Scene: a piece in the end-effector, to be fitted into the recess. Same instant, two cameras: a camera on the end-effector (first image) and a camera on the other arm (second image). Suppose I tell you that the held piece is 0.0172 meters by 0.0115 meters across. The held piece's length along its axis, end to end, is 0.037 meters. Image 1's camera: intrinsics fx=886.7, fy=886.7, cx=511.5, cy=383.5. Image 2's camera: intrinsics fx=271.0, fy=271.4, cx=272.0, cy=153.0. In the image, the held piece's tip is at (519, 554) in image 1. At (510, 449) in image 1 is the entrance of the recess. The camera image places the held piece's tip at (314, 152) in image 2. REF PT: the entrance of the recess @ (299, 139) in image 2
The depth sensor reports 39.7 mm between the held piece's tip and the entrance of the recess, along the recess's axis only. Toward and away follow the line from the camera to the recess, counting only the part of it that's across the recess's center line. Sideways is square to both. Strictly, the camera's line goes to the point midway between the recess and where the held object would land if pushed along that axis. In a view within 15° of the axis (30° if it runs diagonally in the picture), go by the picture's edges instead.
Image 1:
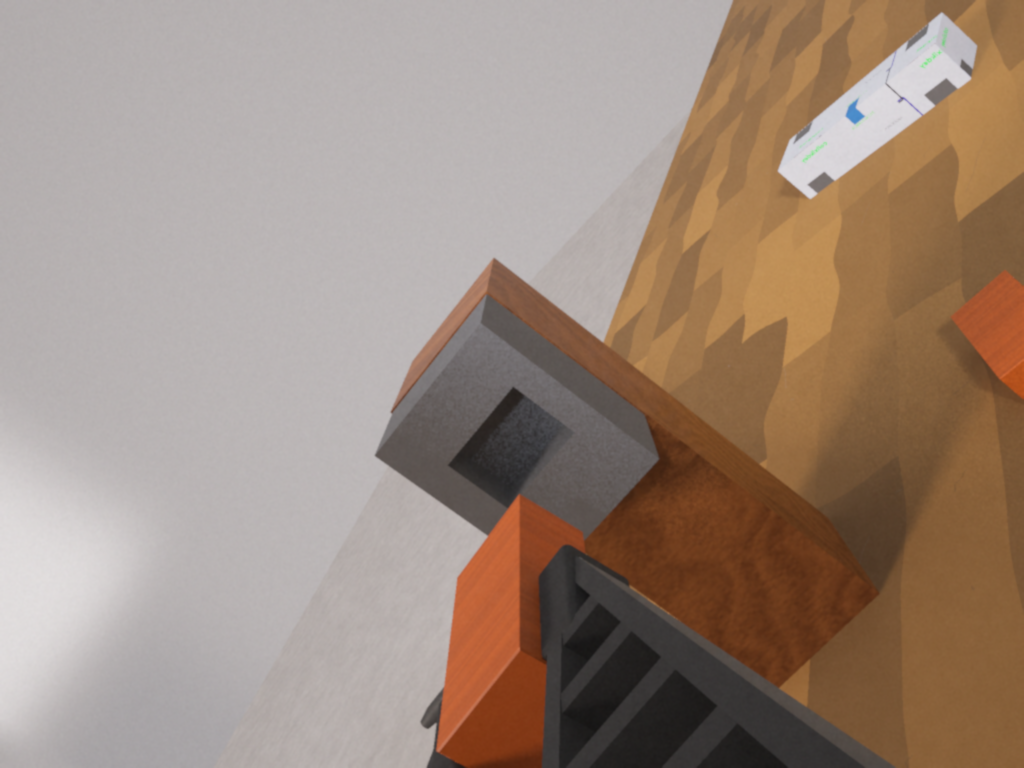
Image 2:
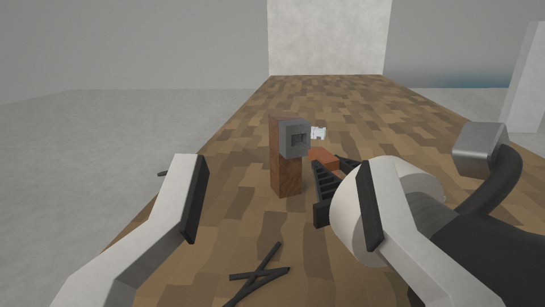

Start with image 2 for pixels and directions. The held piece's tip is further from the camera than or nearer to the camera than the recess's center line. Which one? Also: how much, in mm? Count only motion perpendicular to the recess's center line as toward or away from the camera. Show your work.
Image 2: tip at (314, 152), recess at (299, 139)
Image 1: tip at (519, 554), recess at (510, 449)
Let g be the gap along the axis, d the offset away from image 2's camera, and s the offset downward in image 2
s ≈ 1.0 mm
In image 2 it looks 22.8 mm out along the axis: 0.53 g + 0.85 d = 22.8
In image 1 it looks 2.2 mm across the axis (right is positive): 0.97 d + 0.25 s = 2.2
Solving: g = 39.8 mm, d = 2.0 mm
So: 2.0 mm further

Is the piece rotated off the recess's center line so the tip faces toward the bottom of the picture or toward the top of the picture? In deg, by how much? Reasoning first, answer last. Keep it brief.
Tip at (314, 152)
30 mm back along its center line: (328, 163)
If it were straight, that would be at (328, 162)
The difference has a component of 0.6 px toward the bottom of the picture
At about 0.97 px/mm, that's 0.6 / 0.97 = 0.6 mm
Its tail end leans asin(0.6 / 30) = 1° that way, so its tip points toward the top of the picture
So: 1° up

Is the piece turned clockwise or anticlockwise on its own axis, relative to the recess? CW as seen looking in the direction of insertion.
Anticlockwise

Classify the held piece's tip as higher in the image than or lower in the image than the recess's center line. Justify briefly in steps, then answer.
Tip at (314, 152), recess at (299, 139)
Gap along the axis ≈ 39.7 mm
Pushed straight in, it lands at (299, 141)
Its miss has a component of 0.8 px toward the bottom of the picture
Scale that way ≈ 0.8 px/mm
Offset = 0.8 / 0.8 = 1.0 mm
So: Lower
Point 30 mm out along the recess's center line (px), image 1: (506, 520)
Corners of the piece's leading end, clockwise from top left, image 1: (519, 493), (582, 531), (519, 612), (457, 576)
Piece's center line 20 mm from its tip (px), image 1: (519, 632)
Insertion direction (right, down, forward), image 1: [0.02, -0.32, 0.95]
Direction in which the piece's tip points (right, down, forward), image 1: [0.01, -0.34, 0.94]
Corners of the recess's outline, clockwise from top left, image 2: (291, 135), (306, 132), (306, 144), (291, 146)
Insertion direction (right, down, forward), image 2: [-0.34, -0.36, 0.87]
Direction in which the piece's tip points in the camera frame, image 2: [-0.34, -0.38, 0.86]
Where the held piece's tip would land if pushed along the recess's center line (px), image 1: (521, 452)
